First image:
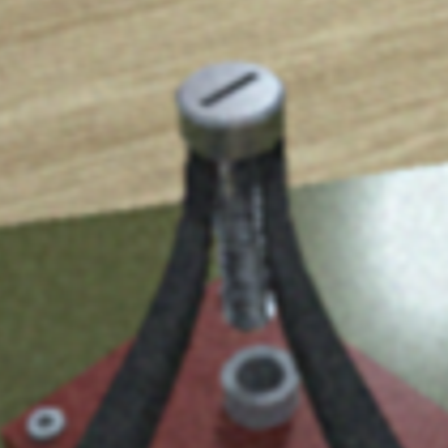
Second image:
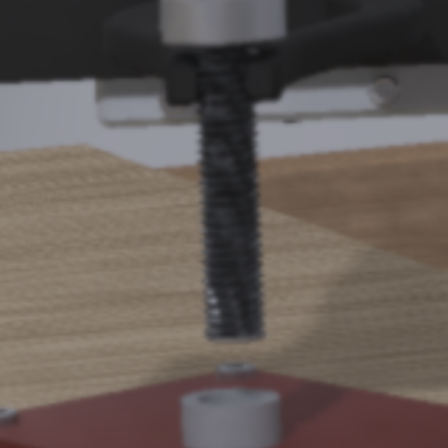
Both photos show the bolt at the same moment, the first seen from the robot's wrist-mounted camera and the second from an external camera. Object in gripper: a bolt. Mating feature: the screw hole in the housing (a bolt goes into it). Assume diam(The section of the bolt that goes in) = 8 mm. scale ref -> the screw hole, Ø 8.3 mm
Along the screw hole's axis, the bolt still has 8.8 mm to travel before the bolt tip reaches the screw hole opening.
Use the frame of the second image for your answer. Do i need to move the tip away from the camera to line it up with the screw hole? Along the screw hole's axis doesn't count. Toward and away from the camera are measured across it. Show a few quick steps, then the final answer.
The second image: tip at (235, 338), screw hole at (229, 397)
The first image: tip at (249, 315), screw hole at (260, 374)
Let g be the gap along the axis, d the offset away from the second image's camera, and s the offset to the right in the second image
s ≈ 1.0 mm
In the second image it looks 7.6 mm out along the axis: 0.98 g + 0.2 d = 7.6
In the first image it looks 9.5 mm out along the axis: 0.66 g - 0.75 d - 0.04 s = 9.5
Solving: g = 8.8 mm, d = -5.0 mm
Answer: yes
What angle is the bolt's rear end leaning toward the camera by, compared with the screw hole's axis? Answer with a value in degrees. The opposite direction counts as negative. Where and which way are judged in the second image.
0
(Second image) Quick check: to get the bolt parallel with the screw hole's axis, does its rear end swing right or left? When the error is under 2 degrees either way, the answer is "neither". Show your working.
Tip at (235, 338)
30 mm back along its center line: (226, 104)
If it were straight, that would be at (222, 104)
The difference has a component of 3.7 px right
At about 8.15 px/mm, that's 3.7 / 8.15 = 0.5 mm
Its rear end leans asin(0.5 / 30) = 1° that way, so its tip points left
Answer: neither
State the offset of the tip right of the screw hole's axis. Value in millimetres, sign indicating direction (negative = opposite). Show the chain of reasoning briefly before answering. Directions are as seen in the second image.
Tip at (235, 338), screw hole at (229, 397)
Gap along the axis ≈ 8.8 mm
Pushed straight in, it lands at (238, 405)
Its miss has a component of 8.3 px right
Scale that way ≈ 7.96 px/mm
Offset = 8.3 / 7.96 = 1.0 mm
Answer: +1.0
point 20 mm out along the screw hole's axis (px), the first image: (255, 287)
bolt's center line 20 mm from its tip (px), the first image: (241, 223)
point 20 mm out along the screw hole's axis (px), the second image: (221, 246)
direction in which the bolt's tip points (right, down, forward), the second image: [0.07, 0.99, 0.15]
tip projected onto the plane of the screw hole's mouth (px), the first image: (251, 352)
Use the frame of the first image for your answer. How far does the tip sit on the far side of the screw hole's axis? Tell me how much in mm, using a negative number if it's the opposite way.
+5.0
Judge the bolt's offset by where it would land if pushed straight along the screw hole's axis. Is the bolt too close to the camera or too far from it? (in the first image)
Too far
